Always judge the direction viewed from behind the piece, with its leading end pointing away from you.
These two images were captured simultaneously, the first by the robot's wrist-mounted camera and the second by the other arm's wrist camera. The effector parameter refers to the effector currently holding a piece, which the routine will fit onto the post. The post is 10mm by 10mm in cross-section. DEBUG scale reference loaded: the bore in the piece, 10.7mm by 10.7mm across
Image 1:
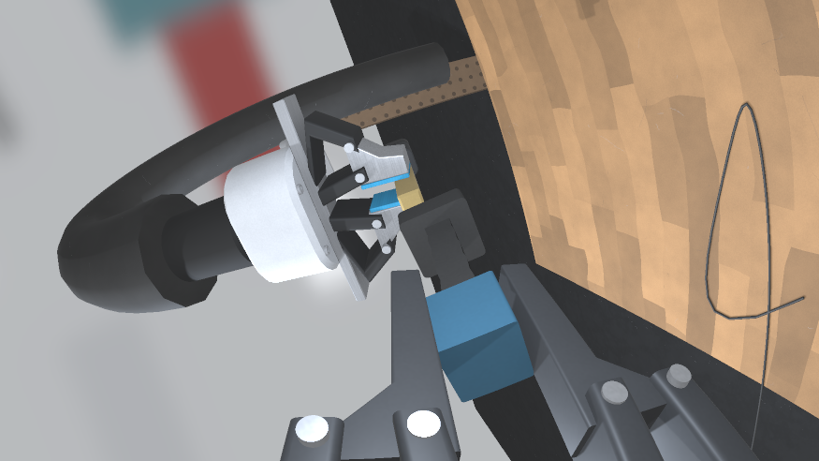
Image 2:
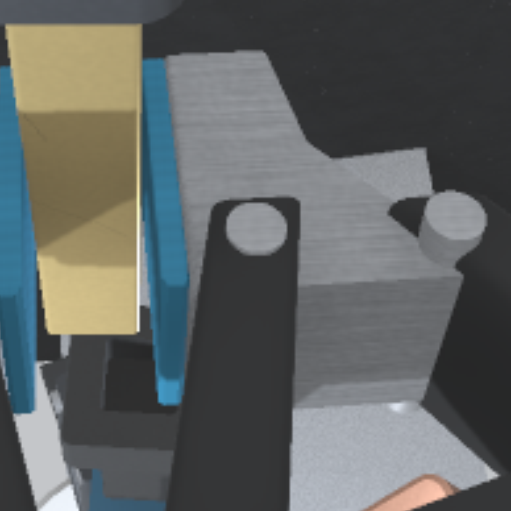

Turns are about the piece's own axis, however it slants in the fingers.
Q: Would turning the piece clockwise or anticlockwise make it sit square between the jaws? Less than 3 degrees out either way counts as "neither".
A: Clockwise
